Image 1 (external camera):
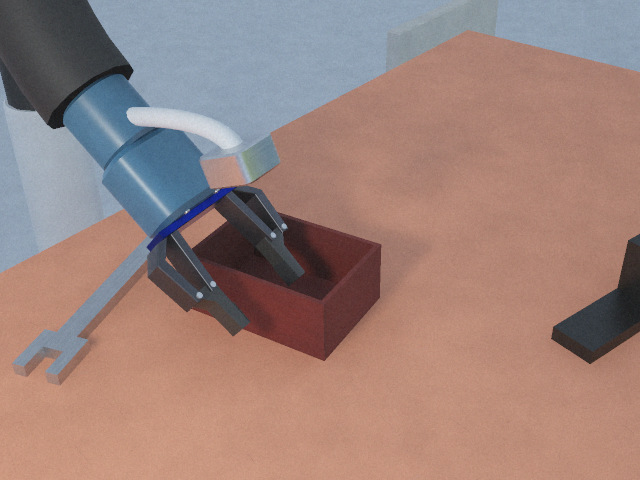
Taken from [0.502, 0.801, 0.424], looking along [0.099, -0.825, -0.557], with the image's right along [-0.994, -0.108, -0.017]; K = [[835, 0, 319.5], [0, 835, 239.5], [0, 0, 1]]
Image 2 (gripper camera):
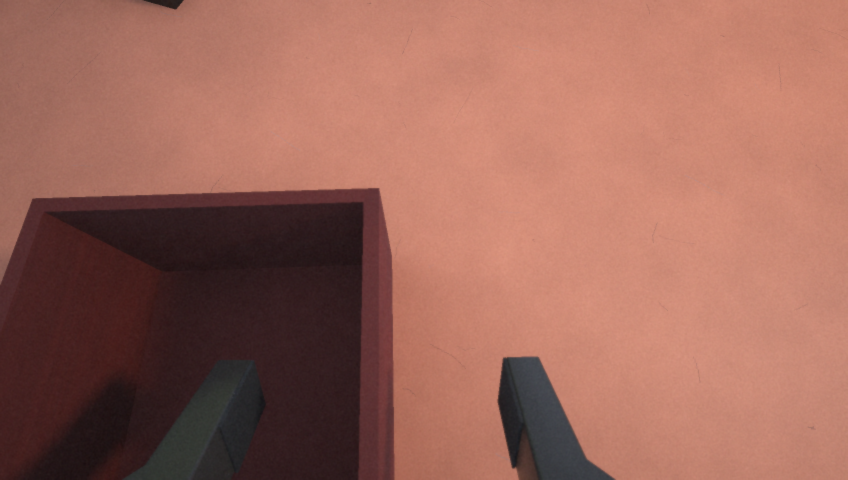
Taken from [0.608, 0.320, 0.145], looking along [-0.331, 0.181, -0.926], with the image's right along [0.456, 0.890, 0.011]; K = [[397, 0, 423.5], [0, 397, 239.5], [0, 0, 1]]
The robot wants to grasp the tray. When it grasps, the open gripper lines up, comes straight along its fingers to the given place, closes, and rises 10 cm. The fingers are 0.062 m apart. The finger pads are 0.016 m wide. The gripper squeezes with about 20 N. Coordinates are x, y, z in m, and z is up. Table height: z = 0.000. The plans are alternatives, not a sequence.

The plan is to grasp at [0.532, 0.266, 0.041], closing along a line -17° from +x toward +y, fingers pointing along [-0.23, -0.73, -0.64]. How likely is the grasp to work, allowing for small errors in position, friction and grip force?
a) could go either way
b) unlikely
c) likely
c

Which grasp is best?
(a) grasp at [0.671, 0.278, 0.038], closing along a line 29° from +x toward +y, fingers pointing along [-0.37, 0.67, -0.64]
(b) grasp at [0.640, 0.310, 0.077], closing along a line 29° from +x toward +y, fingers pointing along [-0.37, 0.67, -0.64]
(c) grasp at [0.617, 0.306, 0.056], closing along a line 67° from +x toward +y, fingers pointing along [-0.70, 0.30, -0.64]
(c)

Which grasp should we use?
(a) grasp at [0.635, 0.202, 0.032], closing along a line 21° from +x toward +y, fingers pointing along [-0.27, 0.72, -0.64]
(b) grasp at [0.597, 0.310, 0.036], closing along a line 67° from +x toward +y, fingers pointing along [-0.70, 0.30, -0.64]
(b)

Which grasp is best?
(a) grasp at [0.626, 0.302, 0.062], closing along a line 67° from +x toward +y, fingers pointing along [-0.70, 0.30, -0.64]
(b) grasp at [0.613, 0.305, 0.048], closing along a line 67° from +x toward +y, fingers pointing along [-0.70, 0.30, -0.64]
(b)
